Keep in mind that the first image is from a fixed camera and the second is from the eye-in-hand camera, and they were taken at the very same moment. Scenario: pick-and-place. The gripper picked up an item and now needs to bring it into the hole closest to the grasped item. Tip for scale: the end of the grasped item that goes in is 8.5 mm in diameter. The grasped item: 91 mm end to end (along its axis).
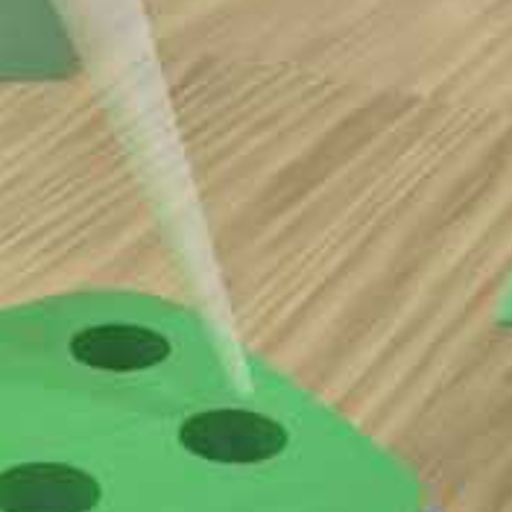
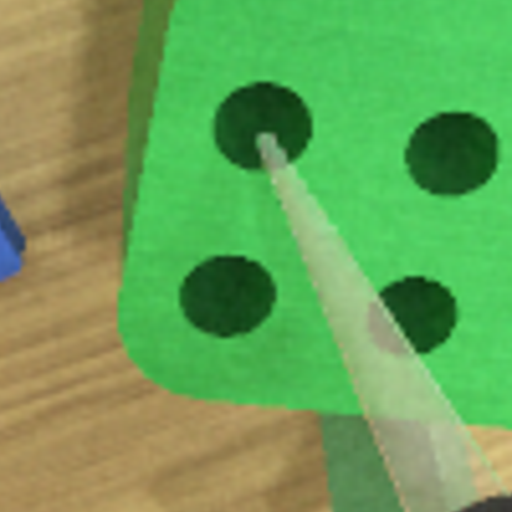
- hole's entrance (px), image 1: (232, 435)
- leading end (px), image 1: (244, 391)
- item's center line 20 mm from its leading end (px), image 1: (172, 200)
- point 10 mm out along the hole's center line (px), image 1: (237, 338)
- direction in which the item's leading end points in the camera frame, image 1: [0.34, 0.85, 0.40]
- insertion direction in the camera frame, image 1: [-0.01, 0.91, 0.42]
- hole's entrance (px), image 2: (262, 127)
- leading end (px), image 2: (264, 139)
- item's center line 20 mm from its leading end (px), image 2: (334, 273)
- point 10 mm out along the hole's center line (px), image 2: (267, 172)
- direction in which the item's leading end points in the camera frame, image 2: [-0.45, -0.59, 0.67]
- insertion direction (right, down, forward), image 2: [-0.22, -0.41, 0.88]
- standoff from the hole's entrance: 5.0 mm
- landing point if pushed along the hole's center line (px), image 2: (261, 118)
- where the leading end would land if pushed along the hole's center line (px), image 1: (241, 440)

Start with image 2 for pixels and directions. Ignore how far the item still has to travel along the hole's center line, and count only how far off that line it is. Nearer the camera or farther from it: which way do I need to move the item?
Farther from it.

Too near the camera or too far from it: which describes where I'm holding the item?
Too near the camera.

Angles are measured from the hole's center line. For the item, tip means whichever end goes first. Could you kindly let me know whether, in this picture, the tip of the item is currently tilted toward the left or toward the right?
The tip is tilted toward the left.

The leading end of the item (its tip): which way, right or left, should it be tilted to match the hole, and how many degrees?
Right, 14.2°

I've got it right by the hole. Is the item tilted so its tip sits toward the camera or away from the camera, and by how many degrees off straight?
Tip toward the camera, 14.8°

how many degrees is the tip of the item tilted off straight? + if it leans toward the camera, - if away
+14.8°
